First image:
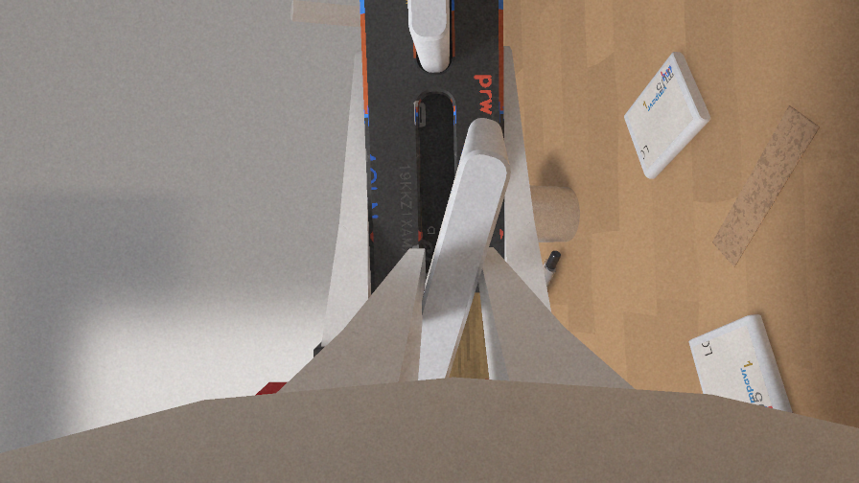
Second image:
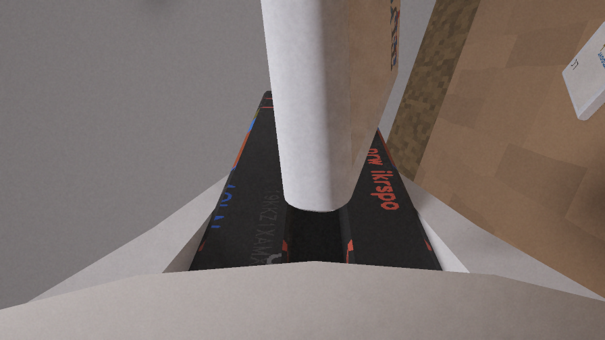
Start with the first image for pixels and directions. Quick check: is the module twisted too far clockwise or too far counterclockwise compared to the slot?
clockwise
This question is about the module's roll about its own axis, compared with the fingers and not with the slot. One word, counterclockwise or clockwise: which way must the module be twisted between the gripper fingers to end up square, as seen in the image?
counterclockwise
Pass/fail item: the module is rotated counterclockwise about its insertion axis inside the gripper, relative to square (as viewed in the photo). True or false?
False
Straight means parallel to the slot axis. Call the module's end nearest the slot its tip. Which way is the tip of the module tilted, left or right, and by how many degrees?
Right, 3 degrees
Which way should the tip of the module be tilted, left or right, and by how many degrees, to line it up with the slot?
Left, 3 degrees
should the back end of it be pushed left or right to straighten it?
right
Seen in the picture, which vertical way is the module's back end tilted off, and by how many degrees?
Down, 8°
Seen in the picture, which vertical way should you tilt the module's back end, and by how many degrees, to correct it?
Up, 8°
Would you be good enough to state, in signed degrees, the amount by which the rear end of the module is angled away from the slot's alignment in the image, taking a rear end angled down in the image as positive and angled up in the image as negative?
+8°
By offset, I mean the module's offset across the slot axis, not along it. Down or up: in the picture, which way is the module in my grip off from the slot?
down
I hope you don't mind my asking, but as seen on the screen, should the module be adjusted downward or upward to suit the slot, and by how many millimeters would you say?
Upward, 7.5 mm
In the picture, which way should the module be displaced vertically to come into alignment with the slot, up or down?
Up
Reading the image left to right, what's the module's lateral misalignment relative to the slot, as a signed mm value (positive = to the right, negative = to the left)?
+7.4 mm
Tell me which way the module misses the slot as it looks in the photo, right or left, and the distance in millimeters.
Right, 7.4 millimeters
